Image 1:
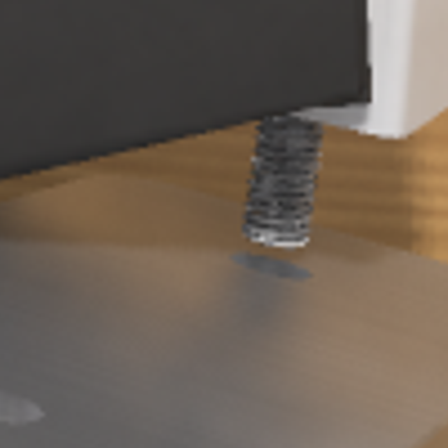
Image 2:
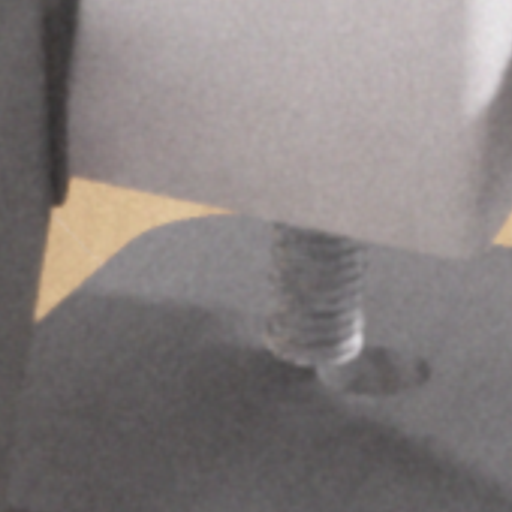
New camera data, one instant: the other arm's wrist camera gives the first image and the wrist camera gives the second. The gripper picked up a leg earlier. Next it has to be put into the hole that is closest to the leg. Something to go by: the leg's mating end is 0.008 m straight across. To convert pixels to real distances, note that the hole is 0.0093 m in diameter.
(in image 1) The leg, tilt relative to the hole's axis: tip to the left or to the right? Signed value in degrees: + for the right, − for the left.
4
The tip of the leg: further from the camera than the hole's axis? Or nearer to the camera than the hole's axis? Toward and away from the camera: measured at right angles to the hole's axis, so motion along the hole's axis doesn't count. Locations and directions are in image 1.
Further
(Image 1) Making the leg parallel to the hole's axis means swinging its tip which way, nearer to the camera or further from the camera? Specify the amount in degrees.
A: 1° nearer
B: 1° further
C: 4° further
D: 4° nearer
D
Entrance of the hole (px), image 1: x=271, y=266
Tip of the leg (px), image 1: x=274, y=237
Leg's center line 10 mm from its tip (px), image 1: x=286, y=151
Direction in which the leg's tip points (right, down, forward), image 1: [-0.14, 0.99, 0.03]
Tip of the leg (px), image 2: x=312, y=344
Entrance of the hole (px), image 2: x=374, y=370
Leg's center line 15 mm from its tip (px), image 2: x=325, y=172
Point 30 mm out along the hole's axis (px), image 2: x=378, y=11
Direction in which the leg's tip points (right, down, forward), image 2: [-0.07, 0.97, 0.25]
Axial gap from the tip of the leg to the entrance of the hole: 2.2 mm
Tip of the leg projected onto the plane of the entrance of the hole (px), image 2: x=312, y=369
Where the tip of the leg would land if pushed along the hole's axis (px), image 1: x=270, y=256
